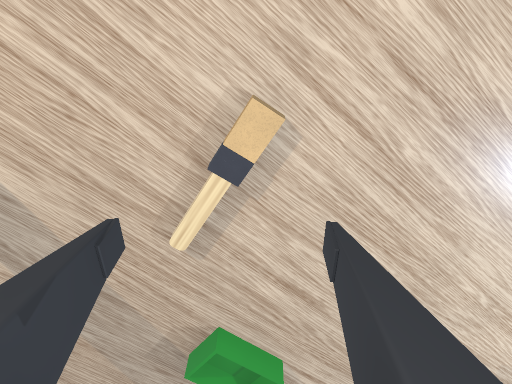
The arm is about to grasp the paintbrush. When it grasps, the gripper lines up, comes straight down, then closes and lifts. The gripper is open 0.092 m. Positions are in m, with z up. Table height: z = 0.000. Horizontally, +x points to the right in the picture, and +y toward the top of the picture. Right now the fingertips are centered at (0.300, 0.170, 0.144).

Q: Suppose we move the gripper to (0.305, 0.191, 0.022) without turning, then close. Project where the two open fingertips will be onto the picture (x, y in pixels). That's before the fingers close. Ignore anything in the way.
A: (184, 114) and (307, 115)

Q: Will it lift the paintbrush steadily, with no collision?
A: No.
